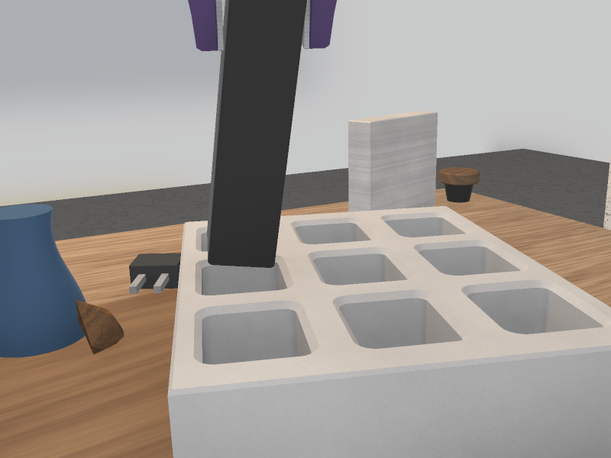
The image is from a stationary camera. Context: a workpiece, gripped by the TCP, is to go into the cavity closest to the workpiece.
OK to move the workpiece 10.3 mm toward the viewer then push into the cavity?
No. Swing the workpiece's top 8 deg to the left and 7 deg away from the viewer, pivoting on its tip. Then make that move, and slide it straight in.
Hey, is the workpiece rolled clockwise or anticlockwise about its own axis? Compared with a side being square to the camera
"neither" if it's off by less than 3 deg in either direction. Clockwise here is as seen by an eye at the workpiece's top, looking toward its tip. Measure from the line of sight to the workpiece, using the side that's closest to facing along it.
Anticlockwise
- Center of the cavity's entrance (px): [242, 273]
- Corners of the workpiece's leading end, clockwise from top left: [209, 233], [264, 236], [271, 268], [210, 264]
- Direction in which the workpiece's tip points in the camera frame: [-0.13, 0.92, 0.37]
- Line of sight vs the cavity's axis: 71 deg
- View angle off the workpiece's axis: 66 deg
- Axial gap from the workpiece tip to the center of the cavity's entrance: 5.2 mm
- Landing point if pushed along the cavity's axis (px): [239, 263]
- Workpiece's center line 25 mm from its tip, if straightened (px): [235, 180]
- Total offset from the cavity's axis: 10.4 mm
